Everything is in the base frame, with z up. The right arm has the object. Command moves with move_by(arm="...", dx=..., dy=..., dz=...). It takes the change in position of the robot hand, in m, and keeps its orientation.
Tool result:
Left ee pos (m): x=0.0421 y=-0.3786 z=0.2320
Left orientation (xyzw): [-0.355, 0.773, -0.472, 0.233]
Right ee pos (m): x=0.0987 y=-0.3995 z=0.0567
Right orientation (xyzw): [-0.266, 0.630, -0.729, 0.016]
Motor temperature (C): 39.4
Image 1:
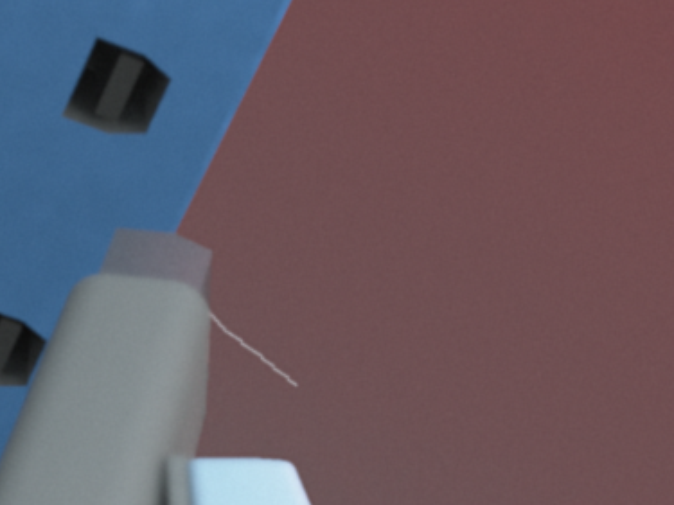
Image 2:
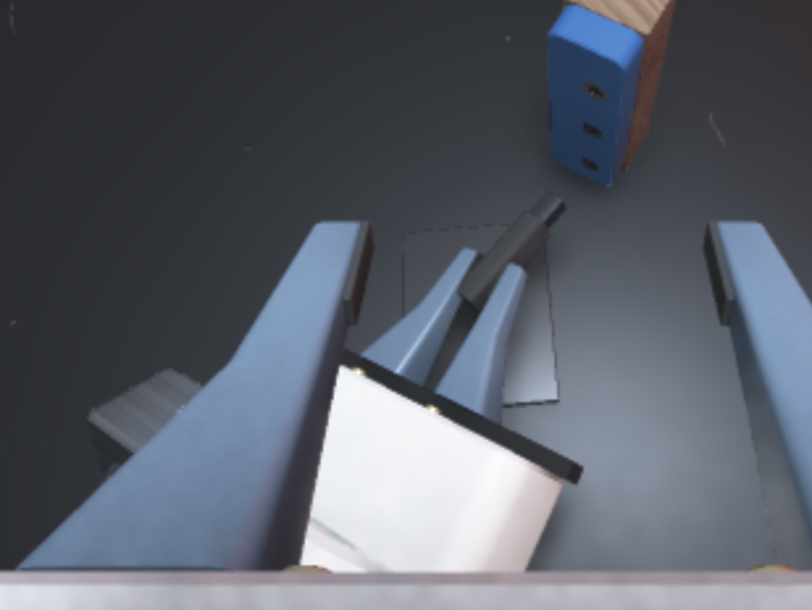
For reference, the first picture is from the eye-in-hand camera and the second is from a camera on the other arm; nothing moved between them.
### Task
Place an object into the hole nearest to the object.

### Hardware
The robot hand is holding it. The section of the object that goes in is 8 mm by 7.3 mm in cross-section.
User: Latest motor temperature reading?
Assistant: 39.4 C

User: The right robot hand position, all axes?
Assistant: x=0.0987 y=-0.3995 z=0.0567

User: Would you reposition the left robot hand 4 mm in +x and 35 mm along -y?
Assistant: move_by(arm="left", dx=0.0040, dy=-0.0350, dz=0.0000)
